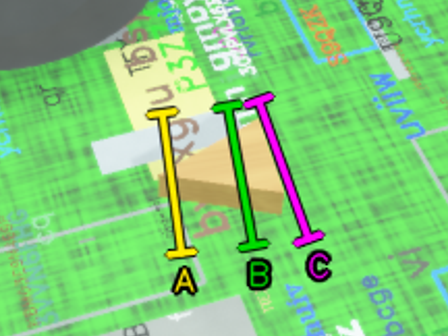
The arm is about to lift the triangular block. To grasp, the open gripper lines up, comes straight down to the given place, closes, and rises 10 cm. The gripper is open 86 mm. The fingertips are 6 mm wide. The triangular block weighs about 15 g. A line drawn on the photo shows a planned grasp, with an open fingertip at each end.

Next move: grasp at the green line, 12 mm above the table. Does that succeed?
Yes
